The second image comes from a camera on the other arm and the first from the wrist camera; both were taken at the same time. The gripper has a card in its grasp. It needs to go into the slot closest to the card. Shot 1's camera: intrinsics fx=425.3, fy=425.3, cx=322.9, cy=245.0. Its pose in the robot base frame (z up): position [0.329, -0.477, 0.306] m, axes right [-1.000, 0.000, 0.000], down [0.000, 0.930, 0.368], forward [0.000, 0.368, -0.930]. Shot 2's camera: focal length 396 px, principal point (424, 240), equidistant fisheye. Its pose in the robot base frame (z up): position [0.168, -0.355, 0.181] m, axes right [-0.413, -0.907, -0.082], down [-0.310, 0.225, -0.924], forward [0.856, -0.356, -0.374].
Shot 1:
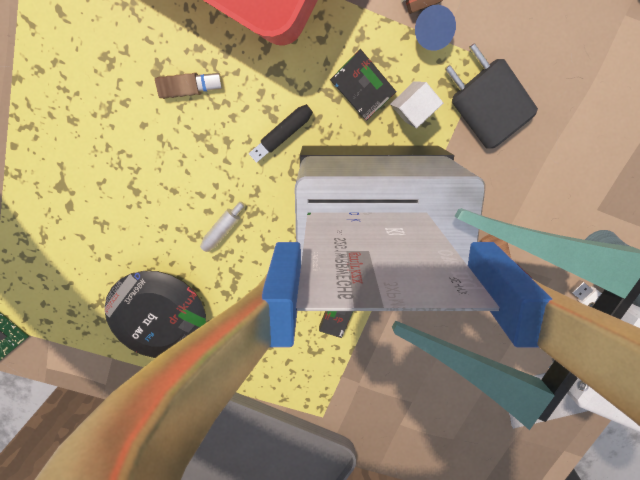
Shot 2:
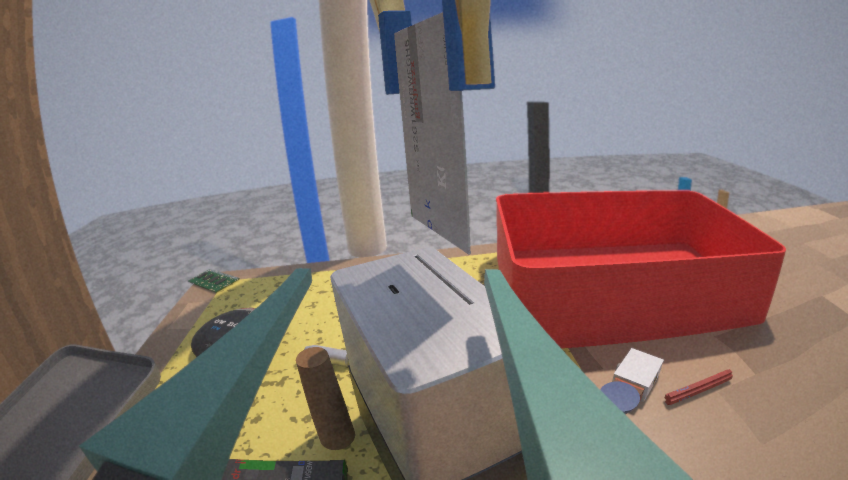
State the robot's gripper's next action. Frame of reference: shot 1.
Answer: It's lined up and straight, so push it straight in.
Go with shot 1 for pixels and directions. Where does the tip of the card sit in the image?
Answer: (367, 213)
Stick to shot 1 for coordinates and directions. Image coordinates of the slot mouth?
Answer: (363, 201)
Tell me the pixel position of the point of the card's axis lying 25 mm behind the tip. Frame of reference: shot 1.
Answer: (373, 231)
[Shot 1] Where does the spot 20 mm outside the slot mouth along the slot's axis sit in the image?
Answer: (366, 213)
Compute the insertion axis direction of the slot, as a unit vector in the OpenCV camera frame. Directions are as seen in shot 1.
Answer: [0.00, -0.37, 0.93]
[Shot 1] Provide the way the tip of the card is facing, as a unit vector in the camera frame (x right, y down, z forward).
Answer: [0.00, -0.37, 0.93]
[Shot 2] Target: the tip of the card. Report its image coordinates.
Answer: (437, 233)
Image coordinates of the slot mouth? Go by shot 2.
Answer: (439, 276)
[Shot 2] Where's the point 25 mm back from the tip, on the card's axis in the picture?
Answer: (432, 175)
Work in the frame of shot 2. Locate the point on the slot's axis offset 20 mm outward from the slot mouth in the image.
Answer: (436, 234)
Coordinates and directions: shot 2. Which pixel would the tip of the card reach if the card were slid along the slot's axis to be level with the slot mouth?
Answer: (440, 276)
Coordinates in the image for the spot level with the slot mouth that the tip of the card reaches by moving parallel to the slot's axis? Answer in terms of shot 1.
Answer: (363, 201)
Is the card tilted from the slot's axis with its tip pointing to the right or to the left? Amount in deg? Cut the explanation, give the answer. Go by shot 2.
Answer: 0 degrees
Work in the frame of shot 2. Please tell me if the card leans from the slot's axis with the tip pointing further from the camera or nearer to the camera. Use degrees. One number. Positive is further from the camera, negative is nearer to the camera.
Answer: 0
